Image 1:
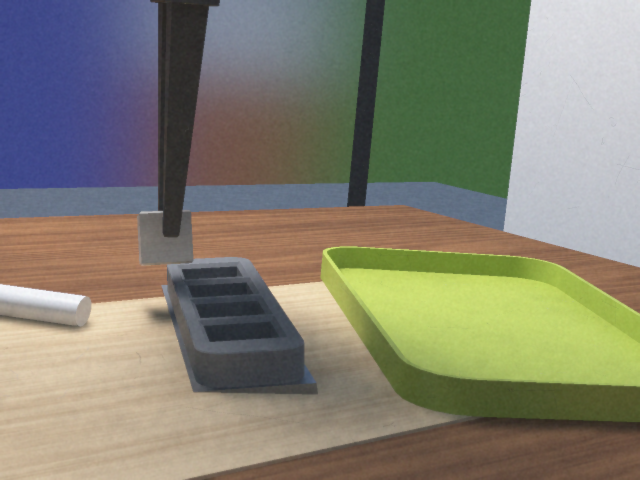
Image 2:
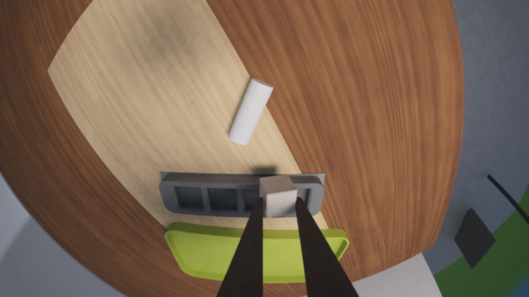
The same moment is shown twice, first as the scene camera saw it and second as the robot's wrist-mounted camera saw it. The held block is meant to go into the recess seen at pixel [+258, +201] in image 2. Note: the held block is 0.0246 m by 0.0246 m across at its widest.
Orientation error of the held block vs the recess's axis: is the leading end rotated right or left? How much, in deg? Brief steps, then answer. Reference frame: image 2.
Leading end at (273, 187)
20 mm back along its center line: (279, 201)
If it were straight, that would be at (274, 201)
The difference has a component of 5.7 px right
At about 1.24 px/mm, that's 5.7 / 1.24 = 4.6 mm
Its rear end leans asin(4.6 / 20) = 13° that way, so its leading end points left
=> 13° left

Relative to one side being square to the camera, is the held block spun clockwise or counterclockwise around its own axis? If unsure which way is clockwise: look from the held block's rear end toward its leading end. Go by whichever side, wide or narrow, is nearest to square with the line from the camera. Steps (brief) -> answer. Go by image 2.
Across its leading end, its midline runs from (260, 188) to (285, 185)
Square to the camera, that would run from (261, 192) to (284, 181)
So it's rolled about 22° clockwise
=> Clockwise

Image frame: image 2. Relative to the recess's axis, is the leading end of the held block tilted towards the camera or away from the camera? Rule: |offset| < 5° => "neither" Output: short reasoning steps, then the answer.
Leading end at (273, 187)
20 mm back along its center line: (279, 201)
If it were straight, that would be at (274, 201)
The difference has a component of 0.1 px away from the camera
At about 0.95 px/mm, that's 0.1 / 0.95 = 0.1 mm
Its rear end leans asin(0.1 / 20) = 0° that way
=> neither

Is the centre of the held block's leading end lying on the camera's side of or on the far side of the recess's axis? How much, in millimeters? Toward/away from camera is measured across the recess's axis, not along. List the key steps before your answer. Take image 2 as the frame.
Image 2: leading end at (273, 187), recess at (258, 201)
Image 1: leading end at (166, 264), recess at (220, 287)
Let g be the gap along the axis, d the offset away from image 2's camera, and s the offset to the right in image 2
s ≈ 14.0 mm
In image 2 it looks -13.4 mm out along the axis: 0.63 g + 0.77 d - 0.04 s = -13.4
In image 1 it looks 11.9 mm out along the axis: 0.97 g + 0.03 d + 0.24 s = 11.9
Solving: g = 9.6 mm, d = -24.5 mm
=> 24.5 mm to the camera's side
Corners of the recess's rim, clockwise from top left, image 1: (187, 281), (246, 278), (255, 292), (193, 296)
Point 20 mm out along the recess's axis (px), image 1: (219, 246)
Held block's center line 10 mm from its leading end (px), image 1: (165, 243)
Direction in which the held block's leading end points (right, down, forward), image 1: [0.05, 1.00, -0.02]
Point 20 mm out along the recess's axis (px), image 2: (257, 215)
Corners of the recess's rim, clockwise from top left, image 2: (242, 190), (273, 190), (272, 212), (244, 212)
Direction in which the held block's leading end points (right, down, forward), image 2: [-0.23, -0.40, 0.89]
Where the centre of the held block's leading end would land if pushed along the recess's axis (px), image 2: (272, 181)
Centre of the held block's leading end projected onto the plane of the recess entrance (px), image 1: (166, 283)
